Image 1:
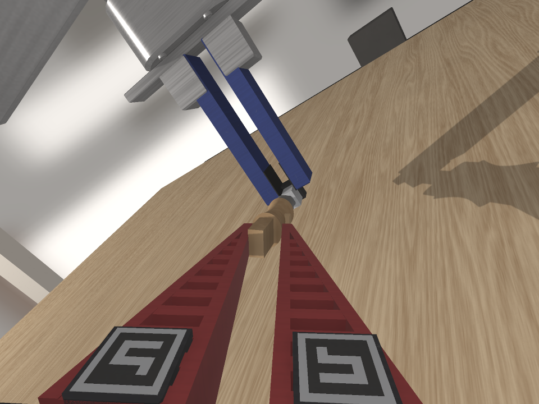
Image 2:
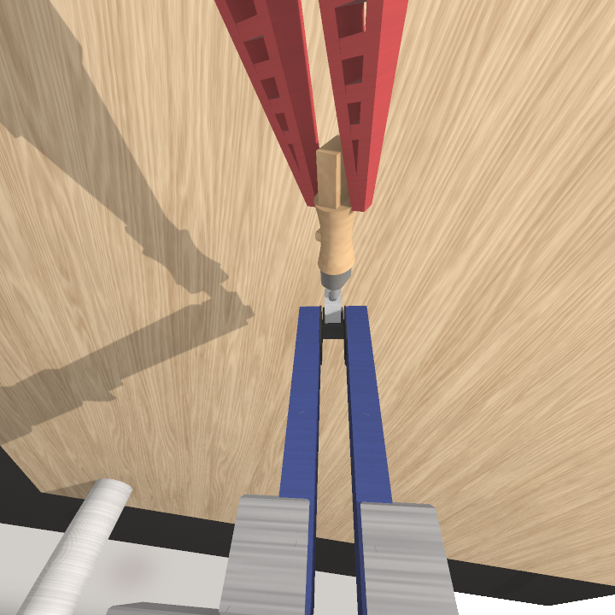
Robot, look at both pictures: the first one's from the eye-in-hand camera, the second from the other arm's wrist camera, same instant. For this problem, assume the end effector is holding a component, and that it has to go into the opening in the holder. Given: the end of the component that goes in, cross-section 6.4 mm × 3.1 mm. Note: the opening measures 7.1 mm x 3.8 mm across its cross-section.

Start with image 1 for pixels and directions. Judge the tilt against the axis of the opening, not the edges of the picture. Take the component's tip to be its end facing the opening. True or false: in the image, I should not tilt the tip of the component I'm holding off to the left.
False

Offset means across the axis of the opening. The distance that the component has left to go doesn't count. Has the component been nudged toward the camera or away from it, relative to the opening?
Away from it

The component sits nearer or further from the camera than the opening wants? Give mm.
Further, 1.3 mm.

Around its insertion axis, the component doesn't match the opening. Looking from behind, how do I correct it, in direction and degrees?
Counter-clockwise by 31°

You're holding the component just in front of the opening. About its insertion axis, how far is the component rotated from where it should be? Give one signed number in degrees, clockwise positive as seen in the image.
+31°

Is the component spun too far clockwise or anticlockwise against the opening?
clockwise

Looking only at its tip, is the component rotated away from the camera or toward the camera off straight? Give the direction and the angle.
Away from the camera, 6°

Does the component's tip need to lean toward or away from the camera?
It needs to lean toward the camera.

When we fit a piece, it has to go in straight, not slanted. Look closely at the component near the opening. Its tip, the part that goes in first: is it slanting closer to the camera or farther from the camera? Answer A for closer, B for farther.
B

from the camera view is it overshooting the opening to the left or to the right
to the left
